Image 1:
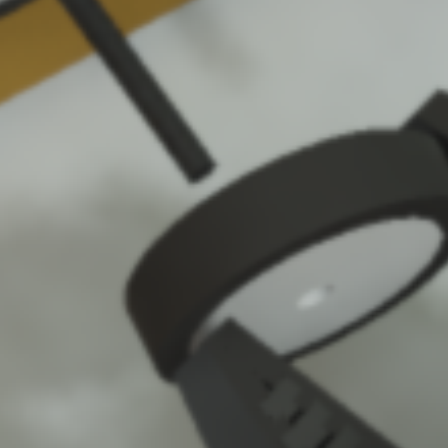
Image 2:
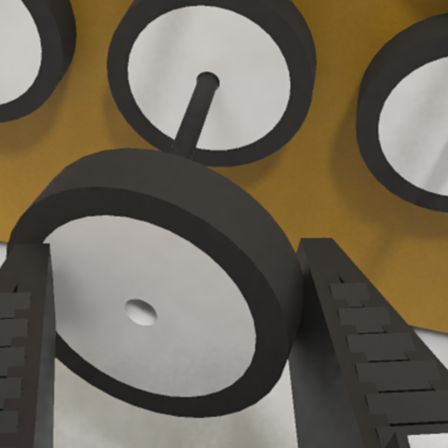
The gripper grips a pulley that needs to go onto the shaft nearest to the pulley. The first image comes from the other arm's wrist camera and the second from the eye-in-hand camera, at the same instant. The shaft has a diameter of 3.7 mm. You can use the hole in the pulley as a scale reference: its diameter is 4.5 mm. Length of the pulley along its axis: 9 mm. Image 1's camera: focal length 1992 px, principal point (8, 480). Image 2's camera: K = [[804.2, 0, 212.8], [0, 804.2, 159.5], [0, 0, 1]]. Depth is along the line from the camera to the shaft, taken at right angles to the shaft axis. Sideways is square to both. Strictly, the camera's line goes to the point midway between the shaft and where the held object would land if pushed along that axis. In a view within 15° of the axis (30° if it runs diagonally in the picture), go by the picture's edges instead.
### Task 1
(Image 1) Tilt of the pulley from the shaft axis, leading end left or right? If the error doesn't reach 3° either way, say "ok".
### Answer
right
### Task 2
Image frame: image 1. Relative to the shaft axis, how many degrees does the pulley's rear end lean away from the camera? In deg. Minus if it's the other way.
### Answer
-3.3
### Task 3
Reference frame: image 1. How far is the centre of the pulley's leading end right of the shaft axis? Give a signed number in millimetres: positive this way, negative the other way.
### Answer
3
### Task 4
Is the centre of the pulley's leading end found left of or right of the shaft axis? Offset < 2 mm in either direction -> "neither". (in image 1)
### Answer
right
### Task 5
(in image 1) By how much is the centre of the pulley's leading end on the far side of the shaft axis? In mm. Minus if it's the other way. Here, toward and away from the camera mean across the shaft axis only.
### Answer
1
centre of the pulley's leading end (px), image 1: (278, 226)
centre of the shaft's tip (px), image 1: (203, 173)
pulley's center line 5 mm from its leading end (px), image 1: (298, 264)
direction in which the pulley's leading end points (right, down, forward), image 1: [-0.39, -0.87, 0.29]
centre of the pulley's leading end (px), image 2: (167, 265)
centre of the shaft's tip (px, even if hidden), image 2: (158, 214)
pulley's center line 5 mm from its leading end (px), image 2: (153, 290)
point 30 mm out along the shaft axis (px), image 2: (98, 378)
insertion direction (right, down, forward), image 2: [0.18, -0.58, 0.80]
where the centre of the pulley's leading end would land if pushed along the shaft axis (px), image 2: (183, 219)
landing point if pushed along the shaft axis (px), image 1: (229, 158)
